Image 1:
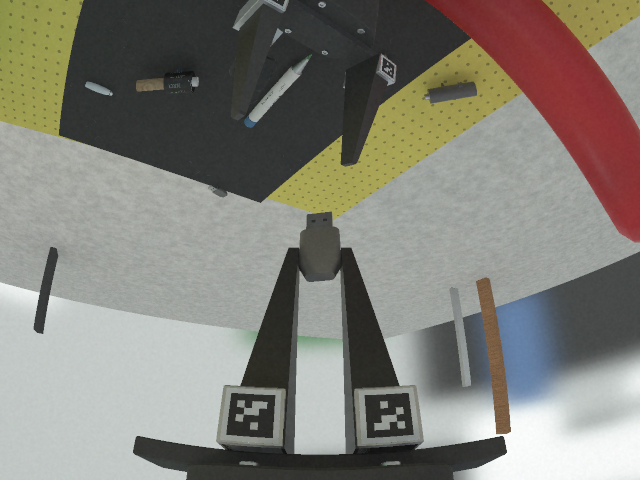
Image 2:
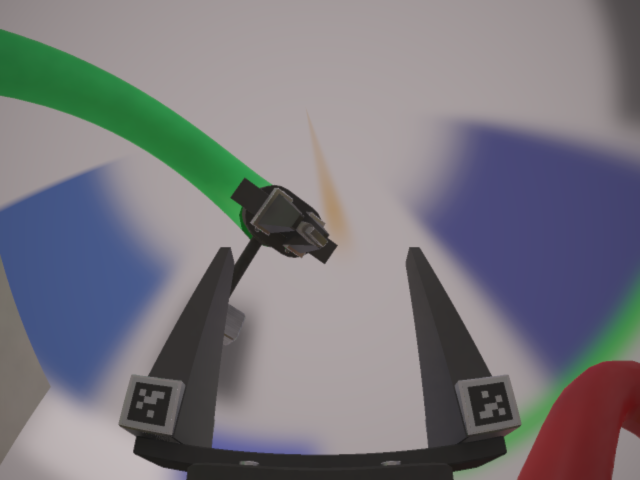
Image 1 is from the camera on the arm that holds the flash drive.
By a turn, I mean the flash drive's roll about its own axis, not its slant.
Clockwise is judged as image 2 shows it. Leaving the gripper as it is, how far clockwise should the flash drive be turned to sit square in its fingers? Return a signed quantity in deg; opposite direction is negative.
-8
